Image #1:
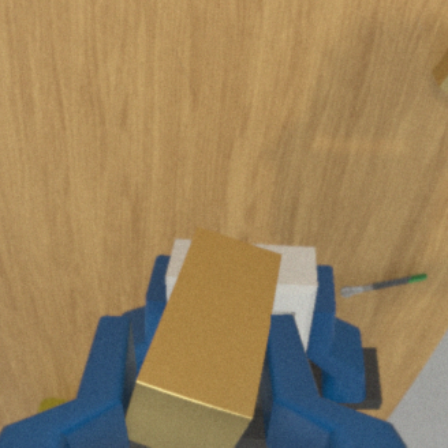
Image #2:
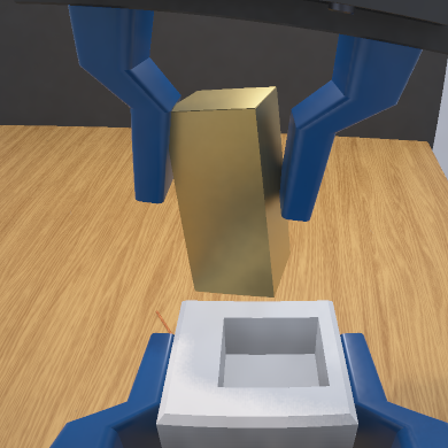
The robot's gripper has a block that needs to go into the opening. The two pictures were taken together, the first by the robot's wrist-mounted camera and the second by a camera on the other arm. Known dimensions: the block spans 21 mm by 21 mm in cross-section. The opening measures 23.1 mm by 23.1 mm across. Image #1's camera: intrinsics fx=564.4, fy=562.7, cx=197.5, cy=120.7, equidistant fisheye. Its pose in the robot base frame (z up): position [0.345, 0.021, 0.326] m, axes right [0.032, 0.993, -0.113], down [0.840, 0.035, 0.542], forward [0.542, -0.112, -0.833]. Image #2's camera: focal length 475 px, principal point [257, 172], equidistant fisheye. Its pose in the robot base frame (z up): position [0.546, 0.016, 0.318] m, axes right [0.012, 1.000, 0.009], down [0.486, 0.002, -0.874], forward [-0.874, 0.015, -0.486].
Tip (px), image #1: [227, 271]
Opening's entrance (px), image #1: [250, 338]
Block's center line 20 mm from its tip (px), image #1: [211, 328]
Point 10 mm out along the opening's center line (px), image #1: [248, 365]
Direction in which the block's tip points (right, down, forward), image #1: [0.22, -0.42, 0.88]
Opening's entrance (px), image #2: [272, 350]
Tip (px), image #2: [244, 272]
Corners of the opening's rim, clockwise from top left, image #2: [223, 317], [318, 317], [329, 386], [217, 387]
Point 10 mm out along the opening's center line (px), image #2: [273, 316]
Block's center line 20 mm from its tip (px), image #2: [236, 205]
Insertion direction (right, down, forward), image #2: [0.00, 0.93, 0.38]
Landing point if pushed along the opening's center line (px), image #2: [244, 281]
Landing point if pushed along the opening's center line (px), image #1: [228, 263]
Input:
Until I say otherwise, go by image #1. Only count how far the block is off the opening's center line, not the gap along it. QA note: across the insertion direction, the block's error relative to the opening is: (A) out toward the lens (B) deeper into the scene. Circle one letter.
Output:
A
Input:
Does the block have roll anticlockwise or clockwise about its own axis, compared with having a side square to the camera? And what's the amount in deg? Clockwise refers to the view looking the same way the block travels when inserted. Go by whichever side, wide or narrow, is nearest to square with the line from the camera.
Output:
Clockwise, 4 deg
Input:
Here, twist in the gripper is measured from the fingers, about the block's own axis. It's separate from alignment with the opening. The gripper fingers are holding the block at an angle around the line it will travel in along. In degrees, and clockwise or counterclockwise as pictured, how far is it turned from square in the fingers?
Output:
14 degrees, clockwise
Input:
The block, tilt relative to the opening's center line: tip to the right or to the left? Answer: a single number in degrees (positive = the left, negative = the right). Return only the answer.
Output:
-6
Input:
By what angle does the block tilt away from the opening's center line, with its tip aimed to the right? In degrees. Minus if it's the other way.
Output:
6
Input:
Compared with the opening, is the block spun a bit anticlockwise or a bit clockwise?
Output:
clockwise
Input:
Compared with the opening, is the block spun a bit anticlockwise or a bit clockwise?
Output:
clockwise
